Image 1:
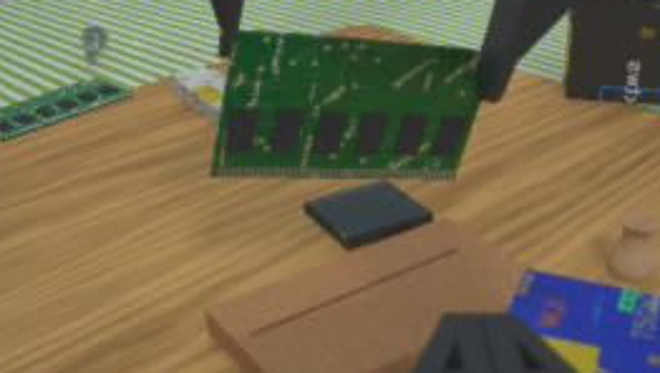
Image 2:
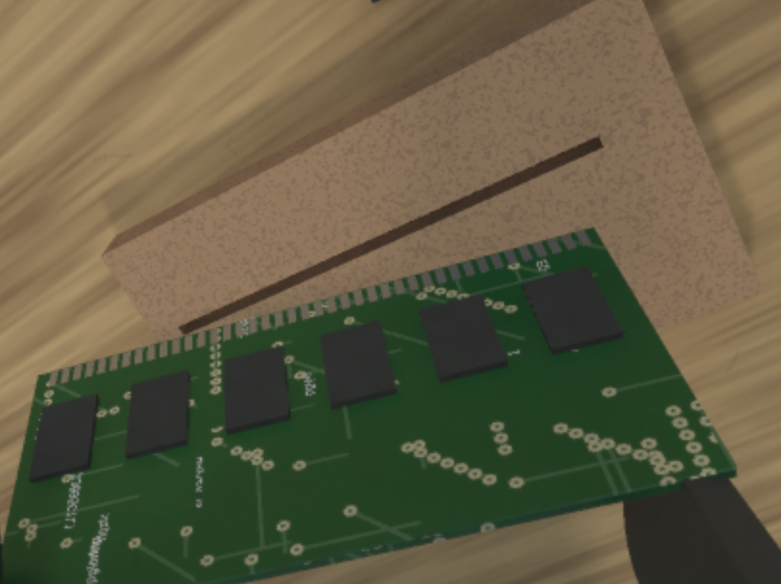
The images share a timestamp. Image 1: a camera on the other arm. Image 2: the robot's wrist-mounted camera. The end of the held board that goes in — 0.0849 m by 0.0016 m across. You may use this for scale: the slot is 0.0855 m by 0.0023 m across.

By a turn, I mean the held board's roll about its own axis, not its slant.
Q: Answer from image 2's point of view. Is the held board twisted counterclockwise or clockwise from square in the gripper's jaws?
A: counterclockwise
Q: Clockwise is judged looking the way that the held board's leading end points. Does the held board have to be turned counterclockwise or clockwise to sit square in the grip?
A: clockwise
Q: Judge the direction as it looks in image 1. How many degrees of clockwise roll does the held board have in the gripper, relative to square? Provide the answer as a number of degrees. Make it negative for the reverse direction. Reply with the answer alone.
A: -14
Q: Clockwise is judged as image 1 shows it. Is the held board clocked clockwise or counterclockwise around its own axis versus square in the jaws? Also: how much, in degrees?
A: counterclockwise, 14 degrees
